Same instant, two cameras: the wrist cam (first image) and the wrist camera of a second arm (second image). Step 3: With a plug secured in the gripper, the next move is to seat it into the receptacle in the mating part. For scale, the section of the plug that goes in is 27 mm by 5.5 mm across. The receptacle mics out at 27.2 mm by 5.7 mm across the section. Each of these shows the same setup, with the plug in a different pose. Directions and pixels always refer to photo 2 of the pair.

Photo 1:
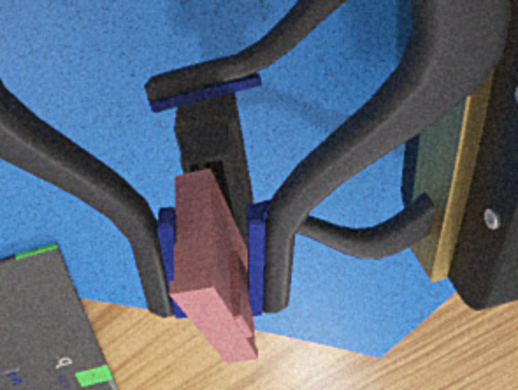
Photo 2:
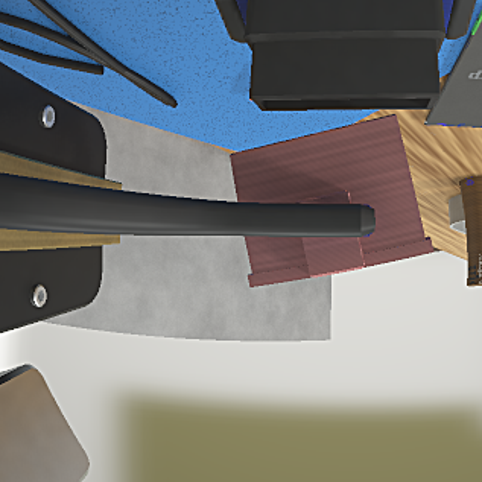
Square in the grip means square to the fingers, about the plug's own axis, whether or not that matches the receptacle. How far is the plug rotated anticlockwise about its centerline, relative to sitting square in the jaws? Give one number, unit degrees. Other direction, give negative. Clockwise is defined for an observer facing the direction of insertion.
12.9
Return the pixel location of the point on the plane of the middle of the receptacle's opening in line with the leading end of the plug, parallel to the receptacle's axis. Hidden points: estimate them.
(314, 103)
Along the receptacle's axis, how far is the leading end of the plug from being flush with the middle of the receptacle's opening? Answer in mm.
5.4 mm

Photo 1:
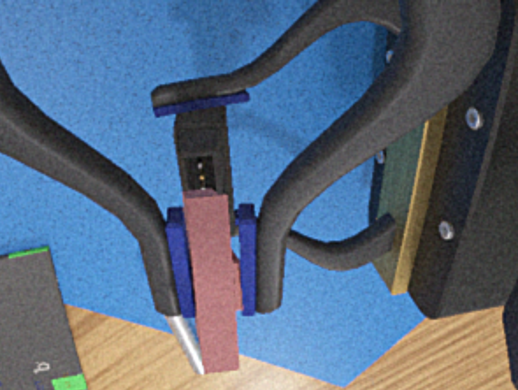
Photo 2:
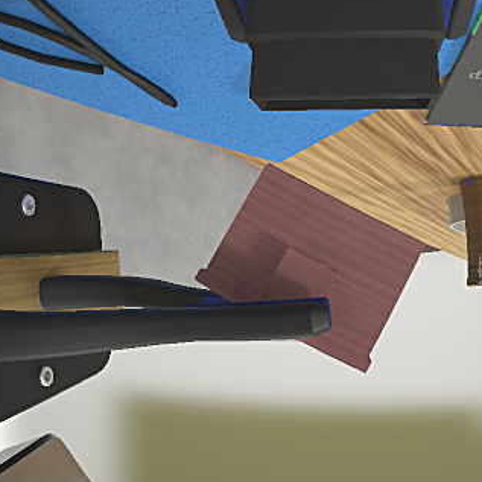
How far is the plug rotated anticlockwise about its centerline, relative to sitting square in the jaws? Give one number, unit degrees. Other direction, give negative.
1.9
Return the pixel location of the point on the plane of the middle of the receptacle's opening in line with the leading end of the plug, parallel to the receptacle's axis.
(344, 104)
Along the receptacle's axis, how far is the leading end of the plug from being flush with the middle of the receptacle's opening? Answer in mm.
16.3 mm

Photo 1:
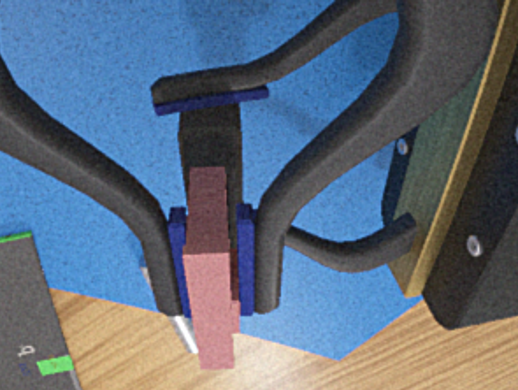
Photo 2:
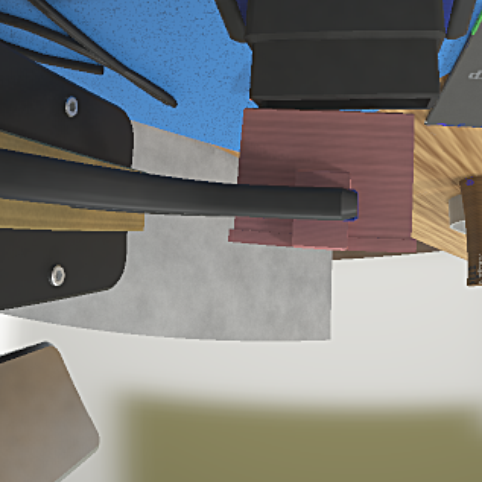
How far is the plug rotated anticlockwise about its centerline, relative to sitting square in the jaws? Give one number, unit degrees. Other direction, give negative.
0.0
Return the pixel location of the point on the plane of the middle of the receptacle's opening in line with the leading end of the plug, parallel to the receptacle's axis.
(329, 104)
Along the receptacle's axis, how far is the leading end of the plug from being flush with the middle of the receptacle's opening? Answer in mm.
1.6 mm
